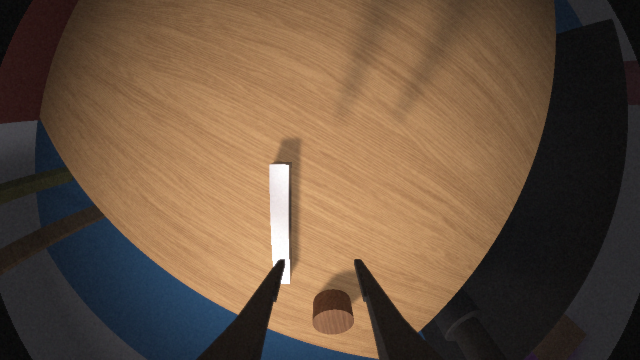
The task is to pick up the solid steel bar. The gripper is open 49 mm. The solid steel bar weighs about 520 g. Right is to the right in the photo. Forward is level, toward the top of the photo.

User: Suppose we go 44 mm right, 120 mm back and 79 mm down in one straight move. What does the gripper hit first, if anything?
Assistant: The wooden cylinder
